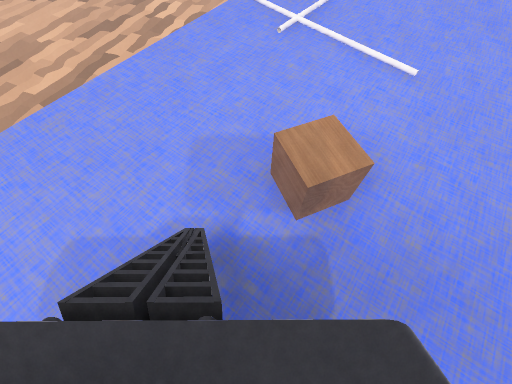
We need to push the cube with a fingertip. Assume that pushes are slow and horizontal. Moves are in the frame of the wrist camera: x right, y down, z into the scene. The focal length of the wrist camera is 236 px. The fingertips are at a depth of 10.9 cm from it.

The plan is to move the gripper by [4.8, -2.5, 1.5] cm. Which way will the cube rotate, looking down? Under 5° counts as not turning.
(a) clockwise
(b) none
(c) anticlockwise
b

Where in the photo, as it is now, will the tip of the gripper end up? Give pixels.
[294, 183]

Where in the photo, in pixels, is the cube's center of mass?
[314, 168]

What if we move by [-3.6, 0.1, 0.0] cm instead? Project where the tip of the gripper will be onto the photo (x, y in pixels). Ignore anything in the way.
[117, 237]

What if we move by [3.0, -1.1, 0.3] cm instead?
[260, 212]
